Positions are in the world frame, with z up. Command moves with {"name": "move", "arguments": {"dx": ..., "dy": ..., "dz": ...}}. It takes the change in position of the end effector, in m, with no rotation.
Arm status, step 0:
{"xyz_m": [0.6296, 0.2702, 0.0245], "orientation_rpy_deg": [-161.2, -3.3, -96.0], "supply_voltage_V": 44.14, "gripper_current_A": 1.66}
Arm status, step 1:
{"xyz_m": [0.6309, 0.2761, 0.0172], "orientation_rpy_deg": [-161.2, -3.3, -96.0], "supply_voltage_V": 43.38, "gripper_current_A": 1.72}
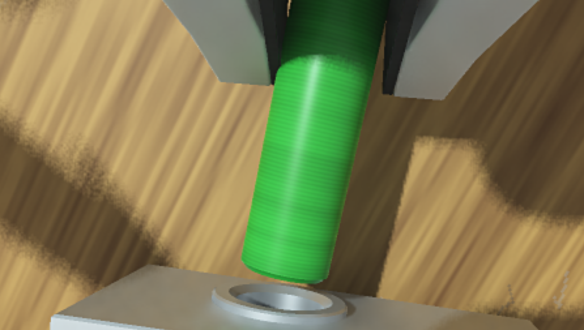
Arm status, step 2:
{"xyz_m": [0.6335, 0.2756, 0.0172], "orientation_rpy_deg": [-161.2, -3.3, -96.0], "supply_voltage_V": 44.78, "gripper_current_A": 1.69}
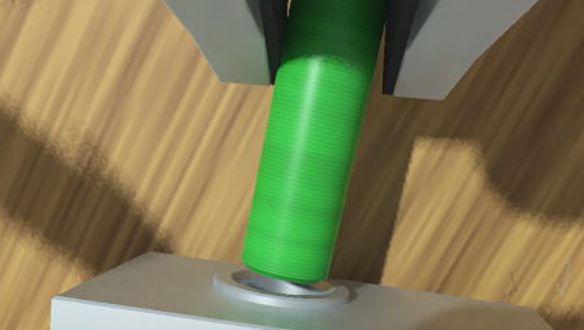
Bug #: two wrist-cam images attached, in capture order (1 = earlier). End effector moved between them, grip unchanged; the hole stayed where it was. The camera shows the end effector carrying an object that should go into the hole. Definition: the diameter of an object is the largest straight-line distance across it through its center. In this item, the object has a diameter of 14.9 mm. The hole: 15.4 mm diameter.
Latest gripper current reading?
1.69 A
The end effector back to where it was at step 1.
{"name": "move", "arguments": {"dx": -0.0026, "dy": 0.0005, "dz": 0.0000}}
